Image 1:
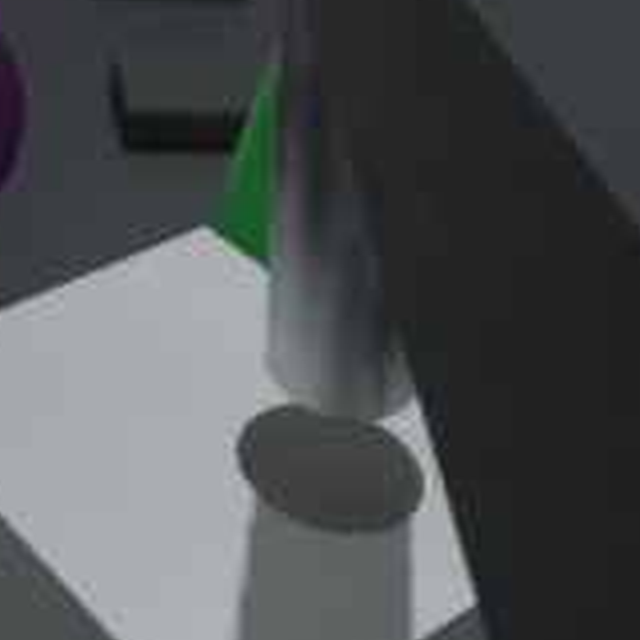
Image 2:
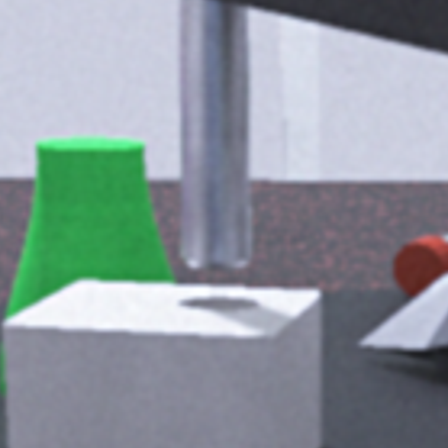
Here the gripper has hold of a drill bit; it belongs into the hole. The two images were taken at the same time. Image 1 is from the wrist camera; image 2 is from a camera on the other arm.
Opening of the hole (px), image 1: (328, 465)
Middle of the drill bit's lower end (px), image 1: (338, 382)
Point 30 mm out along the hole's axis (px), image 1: (348, 90)
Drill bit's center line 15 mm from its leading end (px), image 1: (349, 198)
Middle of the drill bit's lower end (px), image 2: (217, 264)
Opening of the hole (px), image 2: (218, 303)
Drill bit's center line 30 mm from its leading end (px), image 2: (214, 70)
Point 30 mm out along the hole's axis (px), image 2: (215, 111)
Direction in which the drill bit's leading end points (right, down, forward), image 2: [-0.03, 0.96, 0.29]
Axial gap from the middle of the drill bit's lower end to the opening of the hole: 6 mm
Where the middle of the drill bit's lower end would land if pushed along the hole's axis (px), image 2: (217, 301)
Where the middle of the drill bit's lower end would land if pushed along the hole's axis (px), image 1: (335, 454)
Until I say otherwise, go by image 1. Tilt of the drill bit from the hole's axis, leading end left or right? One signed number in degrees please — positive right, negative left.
0
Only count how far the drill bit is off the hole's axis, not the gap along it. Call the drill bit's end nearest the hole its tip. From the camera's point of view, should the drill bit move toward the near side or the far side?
Toward the near side.
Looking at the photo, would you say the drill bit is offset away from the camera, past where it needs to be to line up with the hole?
Yes
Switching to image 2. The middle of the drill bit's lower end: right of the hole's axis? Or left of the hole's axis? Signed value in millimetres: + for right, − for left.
0
